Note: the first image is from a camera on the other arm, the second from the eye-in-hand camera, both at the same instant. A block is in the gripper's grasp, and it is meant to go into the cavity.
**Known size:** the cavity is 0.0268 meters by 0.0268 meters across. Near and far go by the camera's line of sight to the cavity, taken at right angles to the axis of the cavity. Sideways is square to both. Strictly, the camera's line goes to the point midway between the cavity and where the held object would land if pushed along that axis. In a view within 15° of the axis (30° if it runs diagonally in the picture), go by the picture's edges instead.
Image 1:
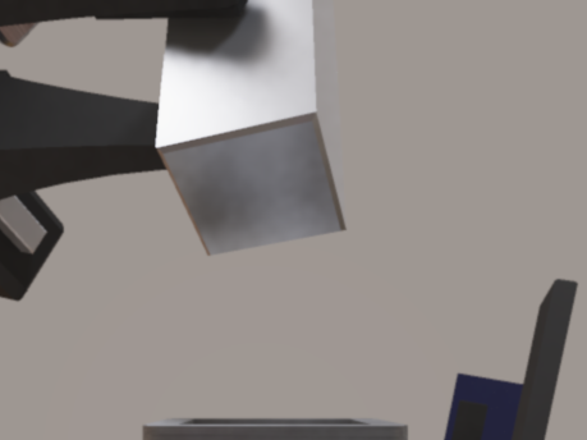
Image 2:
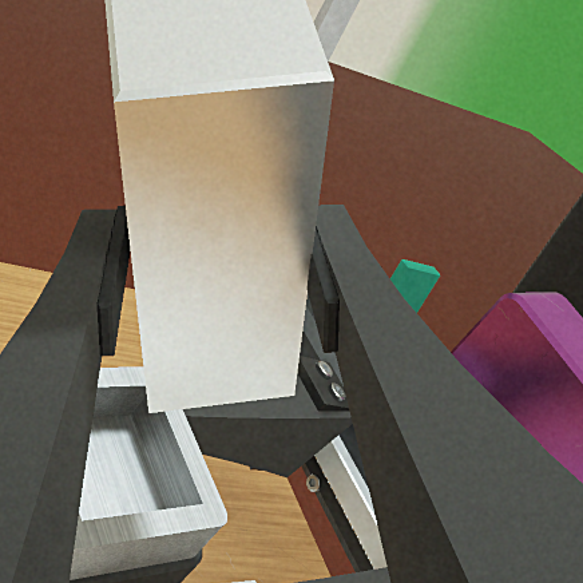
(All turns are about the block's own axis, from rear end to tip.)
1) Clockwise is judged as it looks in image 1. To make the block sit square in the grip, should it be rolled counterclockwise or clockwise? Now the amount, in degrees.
6° counterclockwise
